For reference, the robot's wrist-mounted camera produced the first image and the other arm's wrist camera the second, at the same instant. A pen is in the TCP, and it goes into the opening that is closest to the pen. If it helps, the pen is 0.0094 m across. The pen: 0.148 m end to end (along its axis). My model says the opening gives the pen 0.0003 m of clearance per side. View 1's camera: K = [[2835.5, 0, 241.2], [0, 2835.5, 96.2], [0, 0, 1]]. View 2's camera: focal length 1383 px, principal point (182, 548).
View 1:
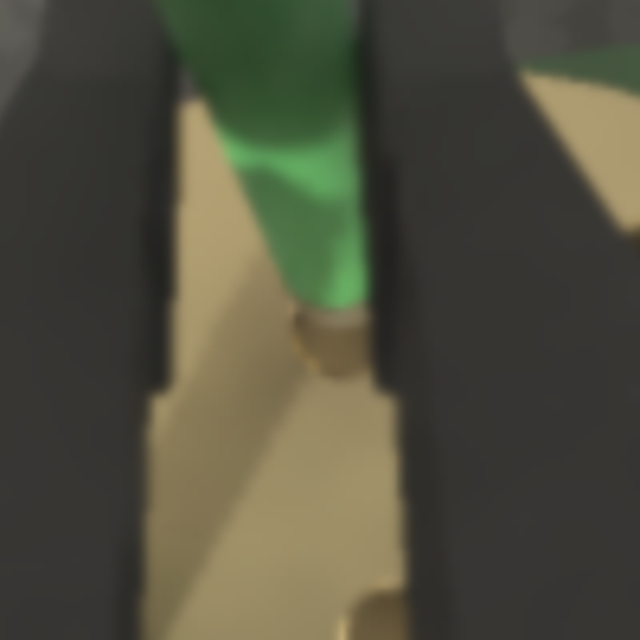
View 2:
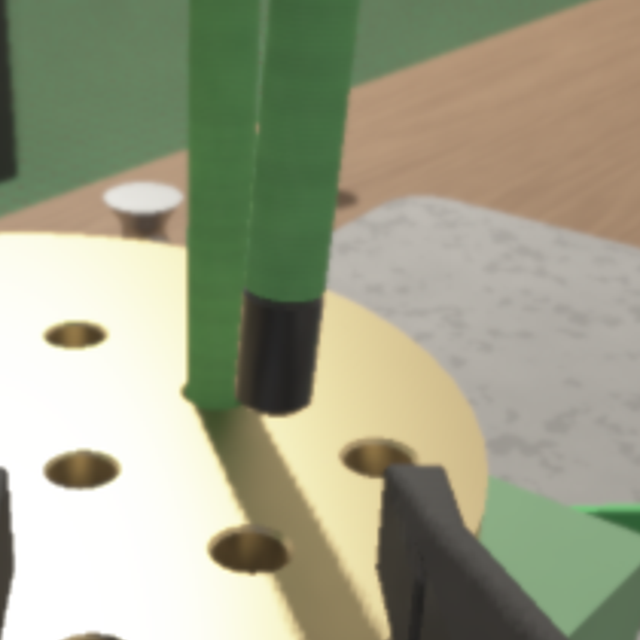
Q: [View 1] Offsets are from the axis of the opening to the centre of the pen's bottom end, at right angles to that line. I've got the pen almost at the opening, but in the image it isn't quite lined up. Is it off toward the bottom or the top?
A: top
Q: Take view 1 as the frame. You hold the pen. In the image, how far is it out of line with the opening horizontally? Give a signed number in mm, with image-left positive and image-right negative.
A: +1.5 mm
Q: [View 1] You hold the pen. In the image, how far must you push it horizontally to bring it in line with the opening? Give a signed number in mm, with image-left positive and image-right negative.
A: -1.5 mm
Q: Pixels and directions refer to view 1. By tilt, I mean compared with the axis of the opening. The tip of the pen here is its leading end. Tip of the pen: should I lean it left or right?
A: Left.
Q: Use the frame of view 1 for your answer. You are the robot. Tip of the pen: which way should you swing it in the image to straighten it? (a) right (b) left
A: b
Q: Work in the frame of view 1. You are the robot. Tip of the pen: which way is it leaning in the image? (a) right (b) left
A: a
